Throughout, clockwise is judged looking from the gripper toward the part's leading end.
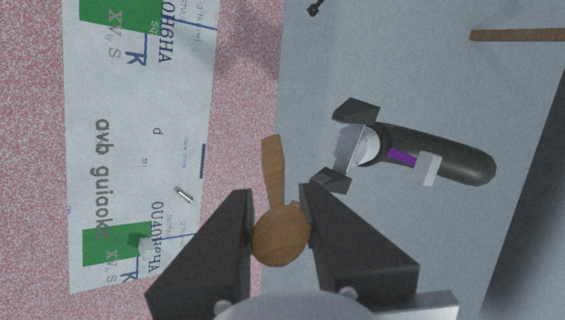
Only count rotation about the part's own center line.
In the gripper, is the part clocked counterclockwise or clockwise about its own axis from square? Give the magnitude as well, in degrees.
14 degrees counterclockwise
